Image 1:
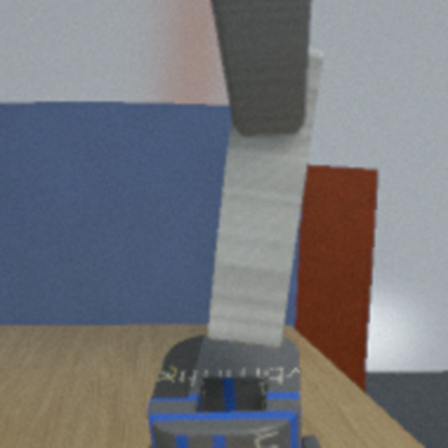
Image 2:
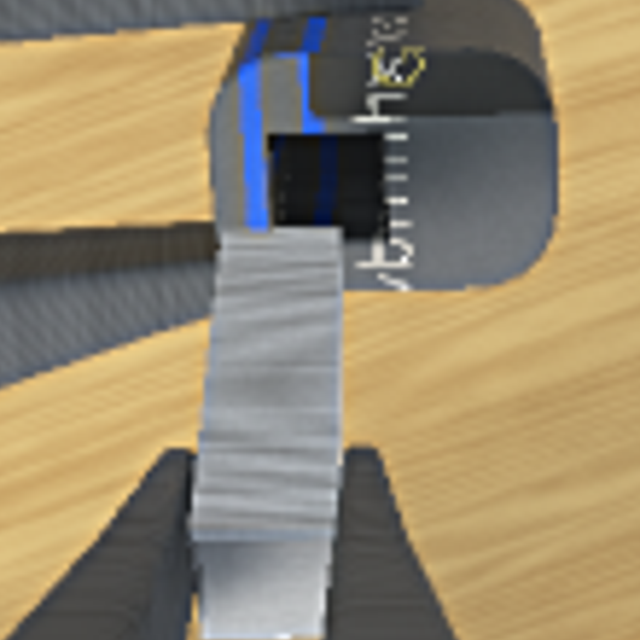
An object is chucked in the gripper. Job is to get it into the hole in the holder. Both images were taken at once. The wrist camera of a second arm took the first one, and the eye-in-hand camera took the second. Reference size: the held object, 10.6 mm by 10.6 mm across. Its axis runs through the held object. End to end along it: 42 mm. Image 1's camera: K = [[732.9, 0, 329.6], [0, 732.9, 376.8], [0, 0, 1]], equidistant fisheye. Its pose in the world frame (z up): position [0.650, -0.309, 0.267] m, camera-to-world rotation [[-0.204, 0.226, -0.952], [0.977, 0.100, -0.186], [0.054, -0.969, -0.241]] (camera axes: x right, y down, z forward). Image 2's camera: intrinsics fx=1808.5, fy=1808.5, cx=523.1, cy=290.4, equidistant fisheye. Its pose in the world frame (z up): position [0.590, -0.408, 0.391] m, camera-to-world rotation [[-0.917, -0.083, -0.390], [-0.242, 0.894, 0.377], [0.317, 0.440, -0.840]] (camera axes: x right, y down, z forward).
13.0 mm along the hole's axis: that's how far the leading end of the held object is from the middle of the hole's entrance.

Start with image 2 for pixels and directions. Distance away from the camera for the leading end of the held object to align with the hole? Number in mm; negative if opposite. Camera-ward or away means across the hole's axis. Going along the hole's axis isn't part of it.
-4.1

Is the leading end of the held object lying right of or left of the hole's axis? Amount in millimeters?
left, 2.7 mm

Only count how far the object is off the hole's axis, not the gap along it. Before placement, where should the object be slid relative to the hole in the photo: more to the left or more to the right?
It should be slid more to the right.

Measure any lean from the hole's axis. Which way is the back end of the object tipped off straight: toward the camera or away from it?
The back end is tipped away from the camera.

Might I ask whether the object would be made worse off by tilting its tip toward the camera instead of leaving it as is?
Yes

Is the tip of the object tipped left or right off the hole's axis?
left

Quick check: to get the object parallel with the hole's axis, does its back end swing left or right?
left
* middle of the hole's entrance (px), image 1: (232, 392)
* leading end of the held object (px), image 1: (246, 330)
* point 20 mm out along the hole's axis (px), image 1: (223, 279)
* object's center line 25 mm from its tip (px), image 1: (267, 168)
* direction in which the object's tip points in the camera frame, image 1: [-0.15, 0.88, 0.46]
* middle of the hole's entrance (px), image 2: (329, 190)
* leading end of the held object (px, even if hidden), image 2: (283, 275)
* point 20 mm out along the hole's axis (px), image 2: (316, 270)
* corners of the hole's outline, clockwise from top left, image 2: (267, 135), (385, 133), (389, 243), (274, 245)
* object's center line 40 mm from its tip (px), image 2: (269, 569)
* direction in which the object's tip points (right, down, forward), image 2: [-0.08, -0.54, 0.84]
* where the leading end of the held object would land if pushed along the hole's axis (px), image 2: (294, 223)
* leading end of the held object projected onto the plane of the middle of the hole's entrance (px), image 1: (252, 403)

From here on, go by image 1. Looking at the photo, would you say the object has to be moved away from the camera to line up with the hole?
Yes

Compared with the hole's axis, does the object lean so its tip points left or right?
left

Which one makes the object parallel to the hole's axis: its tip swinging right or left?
right
